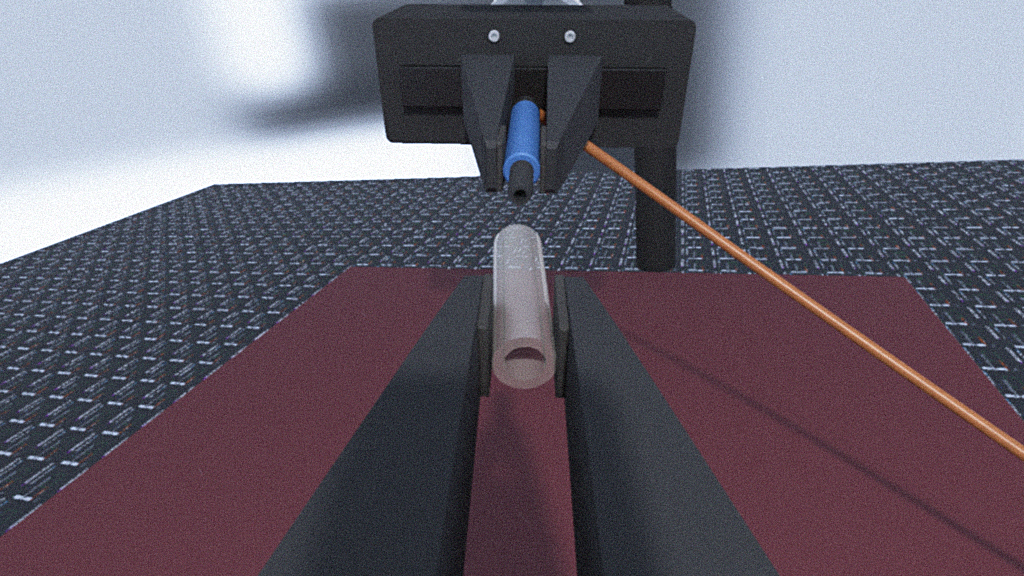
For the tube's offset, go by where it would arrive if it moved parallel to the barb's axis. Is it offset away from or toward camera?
Away
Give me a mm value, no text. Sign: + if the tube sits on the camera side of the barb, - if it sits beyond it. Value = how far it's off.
-4.9
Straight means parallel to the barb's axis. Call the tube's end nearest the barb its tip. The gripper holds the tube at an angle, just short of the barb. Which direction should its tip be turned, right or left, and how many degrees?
Right, 3 degrees
